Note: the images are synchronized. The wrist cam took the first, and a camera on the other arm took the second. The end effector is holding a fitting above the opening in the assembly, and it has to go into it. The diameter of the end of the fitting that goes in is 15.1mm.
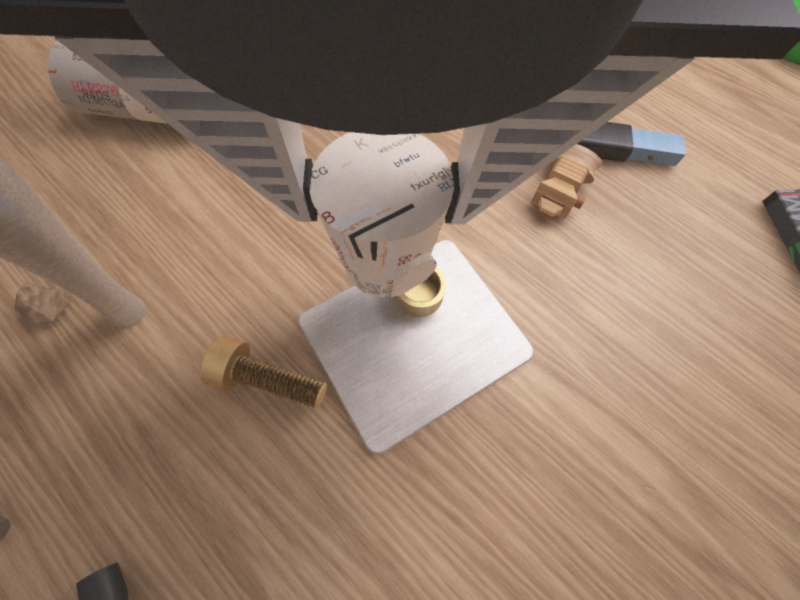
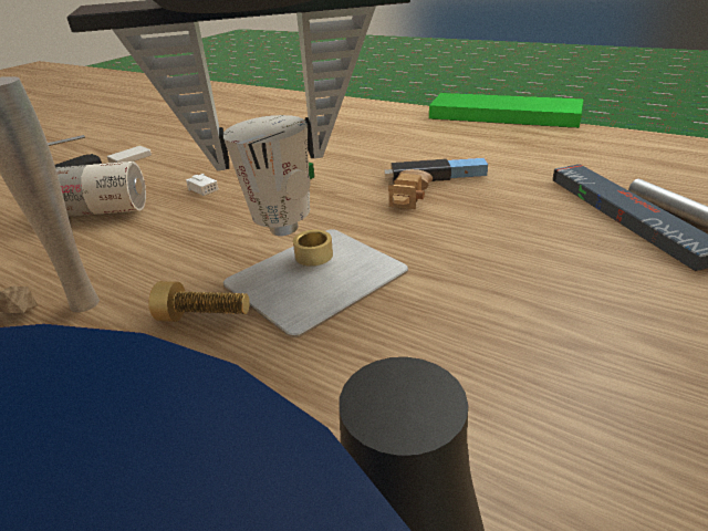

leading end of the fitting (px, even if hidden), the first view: (386, 272)
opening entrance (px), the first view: (420, 283)
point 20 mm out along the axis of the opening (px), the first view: (425, 258)
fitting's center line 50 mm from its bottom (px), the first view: (382, 190)
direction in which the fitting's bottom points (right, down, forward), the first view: [0.00, 0.43, 0.90]
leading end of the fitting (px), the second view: (284, 229)
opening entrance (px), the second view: (312, 239)
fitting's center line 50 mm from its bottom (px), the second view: (266, 138)
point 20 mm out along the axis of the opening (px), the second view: (308, 205)
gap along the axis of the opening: 8.1 mm
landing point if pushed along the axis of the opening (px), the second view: (286, 242)
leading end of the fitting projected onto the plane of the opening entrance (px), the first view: (385, 281)
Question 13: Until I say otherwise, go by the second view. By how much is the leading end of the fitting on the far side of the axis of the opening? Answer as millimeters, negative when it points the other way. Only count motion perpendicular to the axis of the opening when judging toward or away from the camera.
-0.2
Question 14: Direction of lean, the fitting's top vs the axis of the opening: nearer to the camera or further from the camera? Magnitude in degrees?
0°
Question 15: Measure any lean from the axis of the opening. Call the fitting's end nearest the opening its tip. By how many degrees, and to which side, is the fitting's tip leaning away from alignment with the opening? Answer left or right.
2 degrees, right
